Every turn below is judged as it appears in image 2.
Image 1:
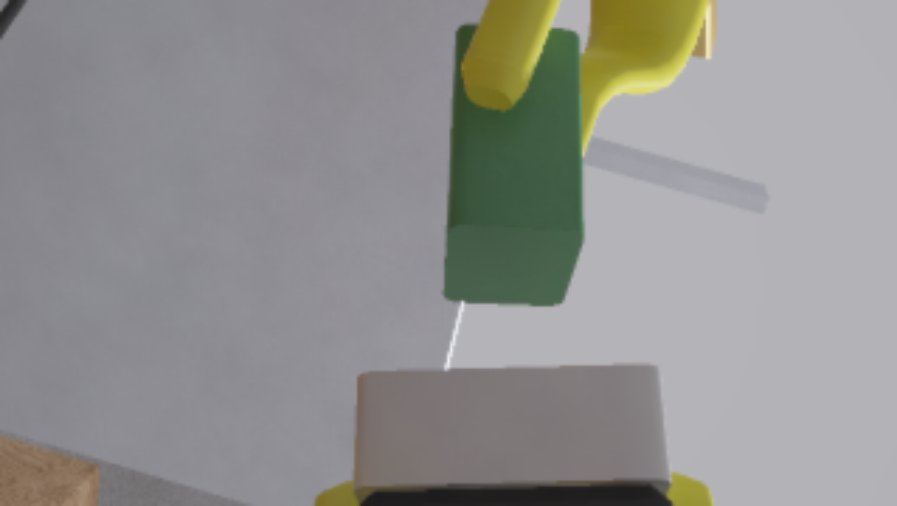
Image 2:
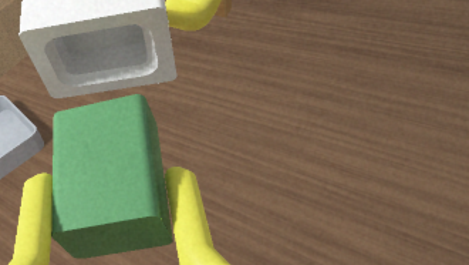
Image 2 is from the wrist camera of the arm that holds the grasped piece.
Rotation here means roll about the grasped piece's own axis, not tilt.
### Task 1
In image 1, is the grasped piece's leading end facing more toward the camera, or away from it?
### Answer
toward
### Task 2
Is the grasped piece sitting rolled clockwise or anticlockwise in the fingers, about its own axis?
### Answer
anticlockwise
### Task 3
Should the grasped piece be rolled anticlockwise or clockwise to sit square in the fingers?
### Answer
clockwise
